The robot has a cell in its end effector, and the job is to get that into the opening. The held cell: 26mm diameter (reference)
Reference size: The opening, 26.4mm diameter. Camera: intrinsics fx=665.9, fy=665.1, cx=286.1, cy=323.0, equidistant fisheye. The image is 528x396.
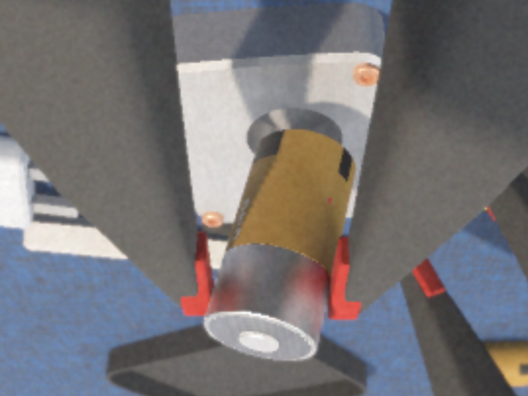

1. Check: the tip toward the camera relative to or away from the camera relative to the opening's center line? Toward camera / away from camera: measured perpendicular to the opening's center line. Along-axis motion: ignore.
toward

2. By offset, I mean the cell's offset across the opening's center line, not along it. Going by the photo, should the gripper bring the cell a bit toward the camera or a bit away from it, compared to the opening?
A bit away from the camera, 6.0 mm.

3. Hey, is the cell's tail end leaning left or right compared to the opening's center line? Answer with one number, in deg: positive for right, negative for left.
-12

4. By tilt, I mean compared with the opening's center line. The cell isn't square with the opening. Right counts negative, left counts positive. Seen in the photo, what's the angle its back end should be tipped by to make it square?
-12°

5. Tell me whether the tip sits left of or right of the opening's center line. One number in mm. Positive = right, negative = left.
3.1

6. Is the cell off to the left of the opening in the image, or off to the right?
It's off to the right.

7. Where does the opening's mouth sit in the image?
[294, 139]

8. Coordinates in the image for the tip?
[305, 160]

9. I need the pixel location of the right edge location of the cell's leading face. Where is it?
[355, 169]

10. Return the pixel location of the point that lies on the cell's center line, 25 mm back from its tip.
[284, 243]

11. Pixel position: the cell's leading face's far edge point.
[305, 189]

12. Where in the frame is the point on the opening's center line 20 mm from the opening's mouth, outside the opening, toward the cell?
[293, 200]

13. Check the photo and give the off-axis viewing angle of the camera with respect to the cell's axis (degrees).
54

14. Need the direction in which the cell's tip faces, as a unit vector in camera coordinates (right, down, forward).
[0.22, -0.90, 0.37]

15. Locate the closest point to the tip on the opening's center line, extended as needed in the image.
[294, 174]

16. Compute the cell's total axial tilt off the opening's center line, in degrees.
12
